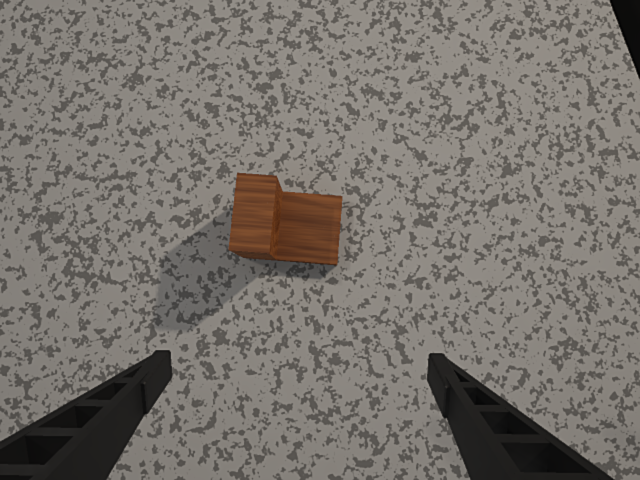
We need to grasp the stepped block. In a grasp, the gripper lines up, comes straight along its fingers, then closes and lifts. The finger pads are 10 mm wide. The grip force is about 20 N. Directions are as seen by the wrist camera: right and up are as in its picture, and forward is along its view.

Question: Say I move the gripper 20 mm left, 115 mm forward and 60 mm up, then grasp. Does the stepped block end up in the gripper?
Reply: Yes.

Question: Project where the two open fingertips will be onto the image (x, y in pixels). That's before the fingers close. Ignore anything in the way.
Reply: (201, 224) and (354, 225)

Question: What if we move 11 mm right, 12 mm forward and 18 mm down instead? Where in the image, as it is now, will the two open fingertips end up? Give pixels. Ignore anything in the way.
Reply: (206, 398) and (446, 401)

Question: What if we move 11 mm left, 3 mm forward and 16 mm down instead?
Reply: (147, 402) and (399, 406)

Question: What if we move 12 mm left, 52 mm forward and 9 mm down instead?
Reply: (182, 352) and (379, 354)

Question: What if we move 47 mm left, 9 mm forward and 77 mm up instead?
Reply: (69, 175) and (310, 177)

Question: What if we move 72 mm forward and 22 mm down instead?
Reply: (215, 365) and (395, 368)

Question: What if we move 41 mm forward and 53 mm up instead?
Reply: (200, 232) and (406, 234)

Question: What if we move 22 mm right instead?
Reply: (227, 363) and (482, 367)

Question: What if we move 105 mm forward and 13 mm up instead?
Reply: (227, 296) and (386, 297)
